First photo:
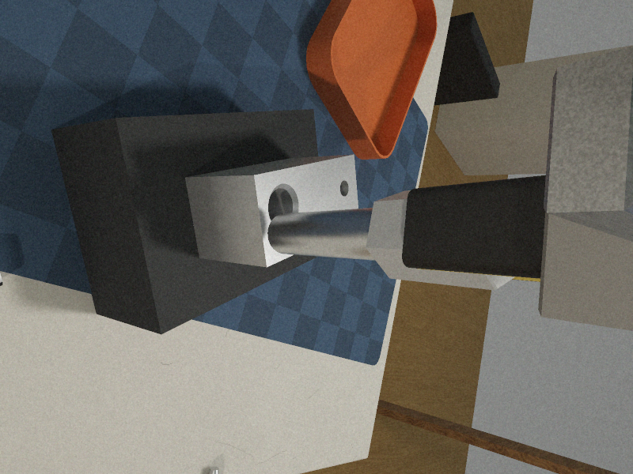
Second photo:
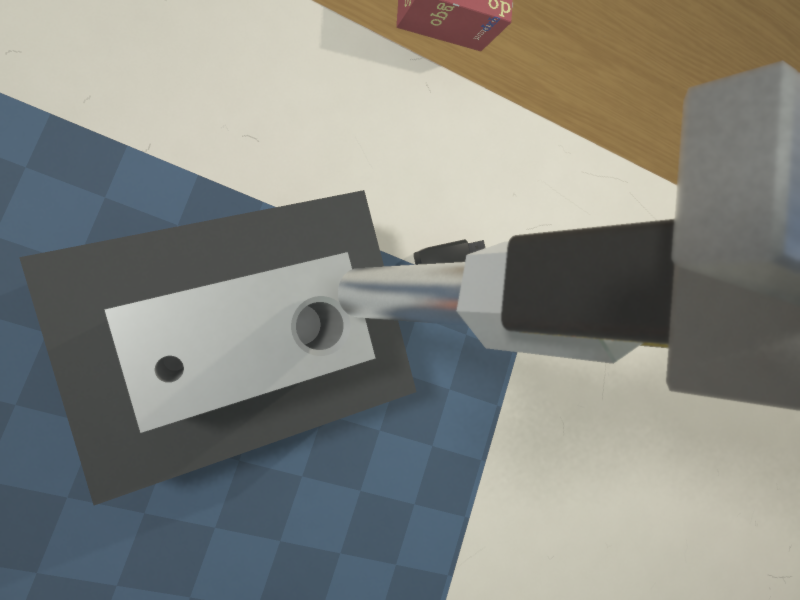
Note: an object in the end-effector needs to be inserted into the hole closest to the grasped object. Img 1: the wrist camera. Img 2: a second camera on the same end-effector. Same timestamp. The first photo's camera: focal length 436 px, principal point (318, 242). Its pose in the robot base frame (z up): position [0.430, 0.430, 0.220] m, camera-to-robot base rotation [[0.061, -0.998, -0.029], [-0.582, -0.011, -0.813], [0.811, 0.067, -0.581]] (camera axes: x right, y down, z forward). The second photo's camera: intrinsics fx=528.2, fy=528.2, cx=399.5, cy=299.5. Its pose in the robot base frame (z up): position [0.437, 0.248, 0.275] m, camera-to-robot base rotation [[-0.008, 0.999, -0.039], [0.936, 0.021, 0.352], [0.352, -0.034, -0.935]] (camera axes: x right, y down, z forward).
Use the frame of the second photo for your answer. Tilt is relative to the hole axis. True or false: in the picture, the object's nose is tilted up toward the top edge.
True
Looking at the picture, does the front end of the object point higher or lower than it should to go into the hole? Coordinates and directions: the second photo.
higher
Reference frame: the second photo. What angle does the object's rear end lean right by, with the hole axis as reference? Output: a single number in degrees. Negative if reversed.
17
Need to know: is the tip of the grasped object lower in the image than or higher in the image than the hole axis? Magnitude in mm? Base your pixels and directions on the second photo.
11 mm higher
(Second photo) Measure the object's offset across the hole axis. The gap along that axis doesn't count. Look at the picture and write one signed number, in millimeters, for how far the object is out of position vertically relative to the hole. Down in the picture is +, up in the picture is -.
-11 mm
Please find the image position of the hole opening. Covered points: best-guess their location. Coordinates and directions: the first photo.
(284, 207)
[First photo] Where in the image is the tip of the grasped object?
(282, 233)
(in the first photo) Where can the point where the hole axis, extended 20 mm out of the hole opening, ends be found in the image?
(322, 208)
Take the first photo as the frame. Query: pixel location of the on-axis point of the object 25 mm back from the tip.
(320, 233)
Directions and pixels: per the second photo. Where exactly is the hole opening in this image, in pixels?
(321, 326)
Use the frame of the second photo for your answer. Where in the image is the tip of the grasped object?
(355, 292)
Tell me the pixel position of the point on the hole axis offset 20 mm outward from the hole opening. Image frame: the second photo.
(335, 326)
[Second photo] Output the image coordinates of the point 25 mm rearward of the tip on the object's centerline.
(401, 293)
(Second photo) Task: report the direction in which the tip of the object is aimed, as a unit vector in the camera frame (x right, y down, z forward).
[-0.61, -0.02, 0.79]
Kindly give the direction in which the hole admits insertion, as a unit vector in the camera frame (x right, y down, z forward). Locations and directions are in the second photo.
[-0.35, 0.03, 0.94]
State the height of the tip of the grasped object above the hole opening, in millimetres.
8
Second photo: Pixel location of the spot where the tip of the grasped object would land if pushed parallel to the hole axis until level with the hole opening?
(349, 293)
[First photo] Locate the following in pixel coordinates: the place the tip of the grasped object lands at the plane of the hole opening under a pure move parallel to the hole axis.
(267, 232)
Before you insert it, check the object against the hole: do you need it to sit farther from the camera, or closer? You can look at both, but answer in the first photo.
Farther
